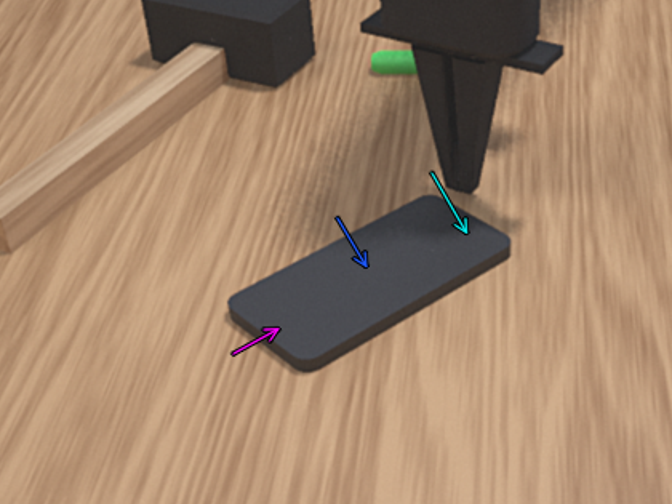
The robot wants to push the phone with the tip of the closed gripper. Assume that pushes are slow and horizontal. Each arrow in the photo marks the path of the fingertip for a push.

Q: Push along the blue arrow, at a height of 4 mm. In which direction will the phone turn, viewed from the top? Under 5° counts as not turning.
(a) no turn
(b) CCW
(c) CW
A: a
